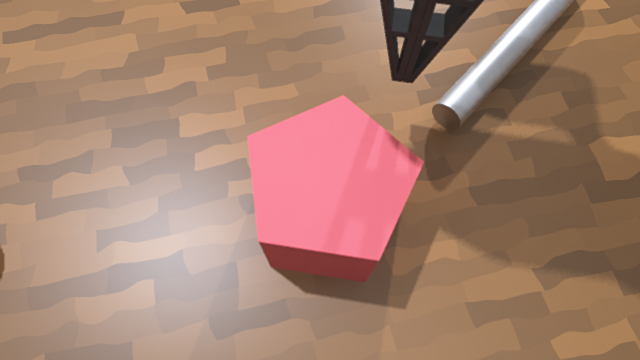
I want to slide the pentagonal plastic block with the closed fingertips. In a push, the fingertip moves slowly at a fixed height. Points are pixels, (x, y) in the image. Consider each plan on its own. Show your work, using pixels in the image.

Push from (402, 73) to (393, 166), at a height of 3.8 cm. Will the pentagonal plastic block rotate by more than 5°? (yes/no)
Center of mass: (328, 196)
Looking along the push, its line passes 2.4 cm left of the center of mass.
Pushing on the left turns it clockwise.
Answer: yes

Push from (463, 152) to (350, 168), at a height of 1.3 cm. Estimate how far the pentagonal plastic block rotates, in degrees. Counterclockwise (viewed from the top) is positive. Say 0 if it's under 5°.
Center of mass: (328, 196)
Looking along the push, its line passes 1.6 cm right of the center of mass.
Pushing on the right turns it counterclockwise.
Answer: 25

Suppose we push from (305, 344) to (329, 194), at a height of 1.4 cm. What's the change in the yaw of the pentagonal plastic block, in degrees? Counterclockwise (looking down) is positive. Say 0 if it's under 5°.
Center of mass: (328, 196)
The line of the push goes through the center of mass.
That leaves almost no lever to turn it.
Answer: 0

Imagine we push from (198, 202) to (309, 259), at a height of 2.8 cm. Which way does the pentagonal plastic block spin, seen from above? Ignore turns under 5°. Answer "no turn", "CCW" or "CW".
Center of mass: (328, 196)
Looking along the push, its line passes 2.9 cm right of the center of mass.
Pushing on the right turns it counterclockwise.
Answer: CCW

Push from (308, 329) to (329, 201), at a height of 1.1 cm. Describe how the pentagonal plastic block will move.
Center of mass: (328, 196)
The line of the push goes through the center of mass.
That leaves almost no lever to turn it.
Answer: It slides along with almost no turn.

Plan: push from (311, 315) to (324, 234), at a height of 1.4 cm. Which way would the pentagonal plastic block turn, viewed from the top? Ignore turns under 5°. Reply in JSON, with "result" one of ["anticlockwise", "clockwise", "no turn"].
Center of mass: (328, 196)
Looking along the push, its line passes 0.1 cm right of the center of mass.
That leaves almost no lever to turn it.
Answer: {"result": "no turn"}

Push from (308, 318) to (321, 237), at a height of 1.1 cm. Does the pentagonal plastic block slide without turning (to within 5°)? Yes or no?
Center of mass: (328, 196)
Looking along the push, its line passes 0.1 cm left of the center of mass.
That leaves almost no lever to turn it.
Answer: Yes
